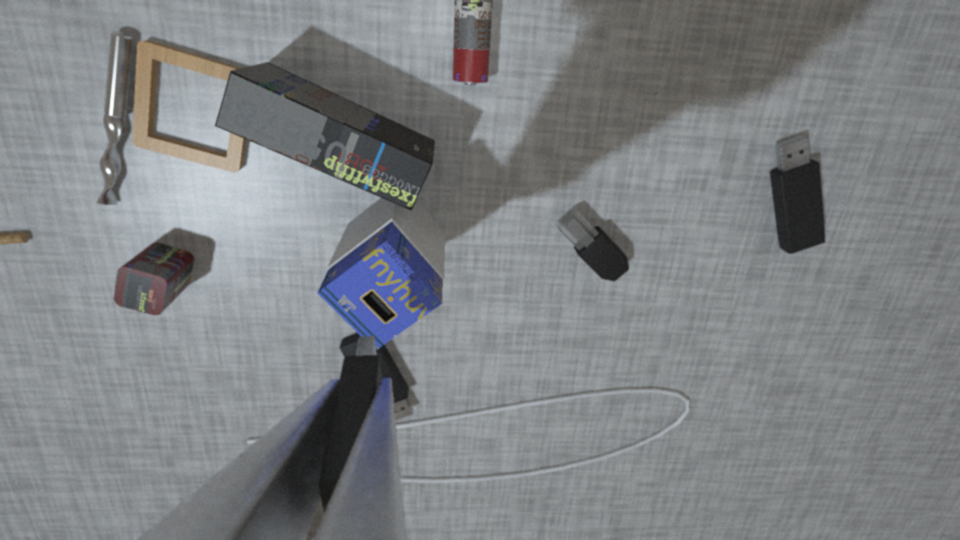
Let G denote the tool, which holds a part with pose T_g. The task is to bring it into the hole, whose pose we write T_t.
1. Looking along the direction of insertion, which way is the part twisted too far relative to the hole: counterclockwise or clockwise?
clockwise

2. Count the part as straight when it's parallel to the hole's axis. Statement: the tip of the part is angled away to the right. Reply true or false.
false

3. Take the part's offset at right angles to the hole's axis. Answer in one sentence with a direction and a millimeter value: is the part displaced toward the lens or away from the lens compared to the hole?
It is displaced 2 mm away from the lens.

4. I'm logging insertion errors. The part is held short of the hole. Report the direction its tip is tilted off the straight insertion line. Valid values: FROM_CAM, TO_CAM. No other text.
TO_CAM

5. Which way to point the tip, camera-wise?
Away from the camera.

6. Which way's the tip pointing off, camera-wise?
Toward the camera.
